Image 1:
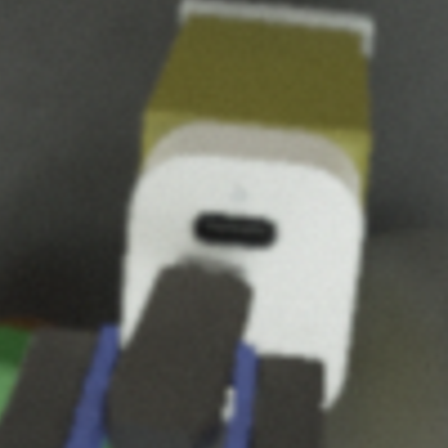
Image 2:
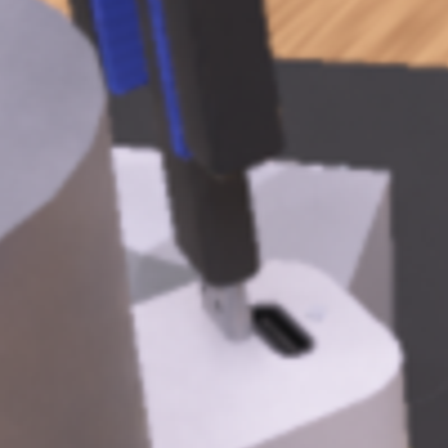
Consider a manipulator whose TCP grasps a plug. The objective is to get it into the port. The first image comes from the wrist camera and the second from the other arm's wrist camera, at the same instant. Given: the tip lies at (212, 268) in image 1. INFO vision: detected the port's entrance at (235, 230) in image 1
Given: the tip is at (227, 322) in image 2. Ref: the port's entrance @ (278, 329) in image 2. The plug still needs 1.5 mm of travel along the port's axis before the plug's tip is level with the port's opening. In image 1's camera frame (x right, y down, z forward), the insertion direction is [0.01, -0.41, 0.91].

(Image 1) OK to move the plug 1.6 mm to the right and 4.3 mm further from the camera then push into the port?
Not yet. That move goes the wrong way. Tilt the plug's back end 3° to the right, pivoting on its tip. Roll it 6° anticlockwise, as seen from its back end. Shift the plug 1.6 mm to the right and 4.3 mm nearer to the camera. Then push it straight in.

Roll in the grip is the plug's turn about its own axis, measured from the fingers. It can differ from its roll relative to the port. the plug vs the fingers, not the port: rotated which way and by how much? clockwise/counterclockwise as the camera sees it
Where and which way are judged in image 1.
clockwise, 5°

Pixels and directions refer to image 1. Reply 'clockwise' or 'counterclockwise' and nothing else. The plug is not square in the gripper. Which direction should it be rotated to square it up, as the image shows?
counterclockwise

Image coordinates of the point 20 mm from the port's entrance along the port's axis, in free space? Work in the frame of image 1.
(222, 300)

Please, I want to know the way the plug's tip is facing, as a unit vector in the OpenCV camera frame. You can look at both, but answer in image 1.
[0.06, -0.41, 0.91]

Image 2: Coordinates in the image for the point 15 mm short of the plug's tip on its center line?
(207, 183)

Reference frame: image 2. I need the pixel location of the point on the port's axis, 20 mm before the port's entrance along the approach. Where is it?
(258, 148)

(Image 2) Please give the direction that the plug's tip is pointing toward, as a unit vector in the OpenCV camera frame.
[0.05, 0.84, 0.54]

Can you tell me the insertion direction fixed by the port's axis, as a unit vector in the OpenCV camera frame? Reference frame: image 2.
[0.02, 0.82, 0.57]

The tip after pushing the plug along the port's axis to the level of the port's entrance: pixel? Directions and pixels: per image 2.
(229, 335)

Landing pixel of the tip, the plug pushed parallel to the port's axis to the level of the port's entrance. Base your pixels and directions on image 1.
(213, 263)
